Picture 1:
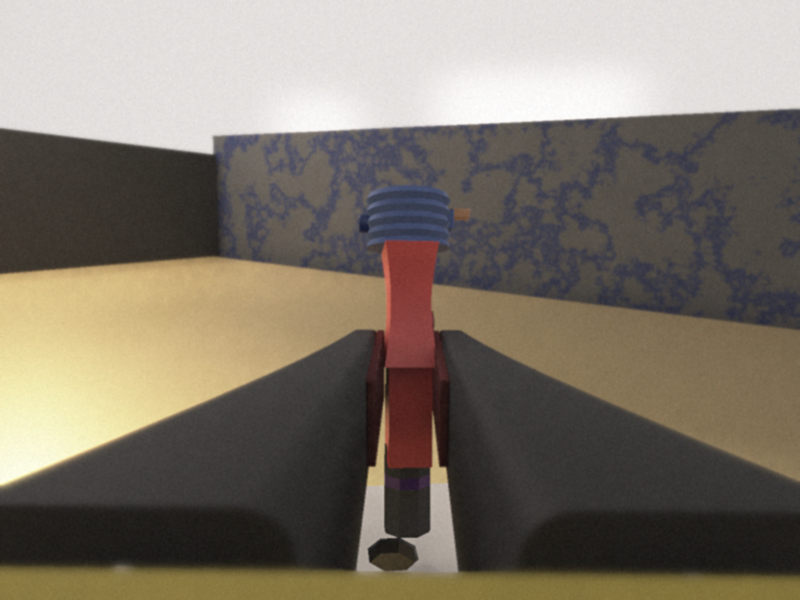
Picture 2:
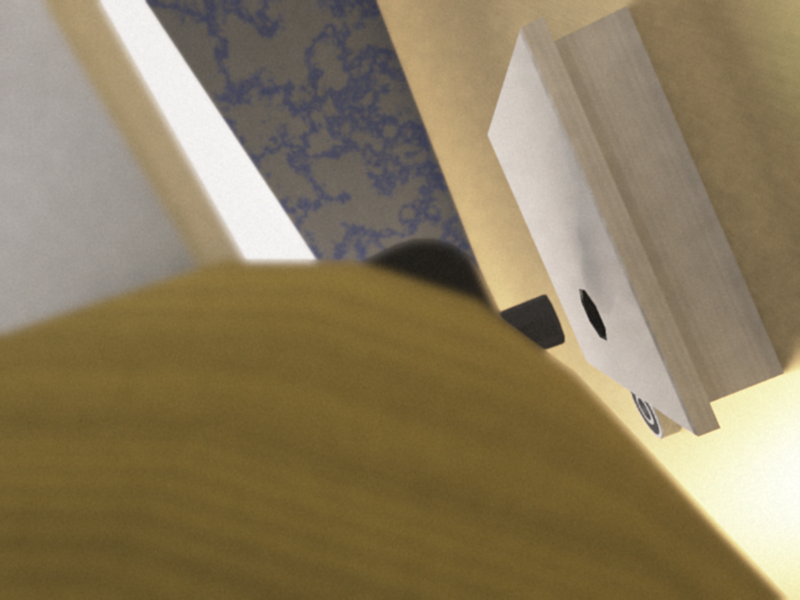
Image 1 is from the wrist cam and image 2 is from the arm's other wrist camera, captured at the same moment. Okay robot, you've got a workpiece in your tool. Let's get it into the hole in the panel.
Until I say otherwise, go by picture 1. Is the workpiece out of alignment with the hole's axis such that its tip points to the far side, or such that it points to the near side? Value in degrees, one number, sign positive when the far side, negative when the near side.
-14

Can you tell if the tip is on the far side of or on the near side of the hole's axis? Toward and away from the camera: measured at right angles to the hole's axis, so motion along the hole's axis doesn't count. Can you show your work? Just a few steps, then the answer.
Picture 1: tip at (406, 529), hole at (392, 553)
Picture 2: tip at (555, 317), hole at (592, 314)
Let g be the gap along the axis, d the offset away from picture 1's camera, and s the offset to the right in picture 1
s ≈ 3.1 mm
In picture 1 it looks 5.3 mm out along the axis: 0.8 g + 0.6 d - 0.01 s = 5.3
In picture 2 it looks 7.1 mm out along the axis: 0.98 g + 0.19 d - 0.07 s = 7.1
Solving: g = 7.7 mm, d = -1.4 mm
Answer: Near side

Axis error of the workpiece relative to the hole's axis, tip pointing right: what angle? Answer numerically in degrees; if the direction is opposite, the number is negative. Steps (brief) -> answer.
Tip at (406, 529)
50 mm back along its center line: (407, 318)
If it were straight, that would be at (416, 324)
The difference has a component of 8.4 px left
At about 4.32 px/mm, that's 8.4 / 4.32 = 1.9 mm
Its rear end leans asin(1.9 / 50) = 2° that way, so its tip points right
Answer: 2

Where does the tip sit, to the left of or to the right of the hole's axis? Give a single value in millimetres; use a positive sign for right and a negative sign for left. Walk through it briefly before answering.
Tip at (406, 529), hole at (392, 553)
Gap along the axis ≈ 7.8 mm
Pushed straight in, it lands at (405, 558)
Its miss has a component of 12.7 px right
Scale that way ≈ 4.14 px/mm
Offset = 12.7 / 4.14 = 3.1 mm
Answer: 3.1

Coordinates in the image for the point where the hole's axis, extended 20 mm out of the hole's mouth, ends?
(395, 478)

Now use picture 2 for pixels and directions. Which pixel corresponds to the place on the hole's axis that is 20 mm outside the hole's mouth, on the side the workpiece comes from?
(507, 350)

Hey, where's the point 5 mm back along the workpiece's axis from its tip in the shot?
(533, 325)

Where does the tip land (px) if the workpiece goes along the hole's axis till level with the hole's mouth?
(590, 303)

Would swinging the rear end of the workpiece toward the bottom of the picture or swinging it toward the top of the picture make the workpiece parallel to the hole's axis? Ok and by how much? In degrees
Down, 3 deg

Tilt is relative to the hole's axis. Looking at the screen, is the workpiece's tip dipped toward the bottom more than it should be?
Yes
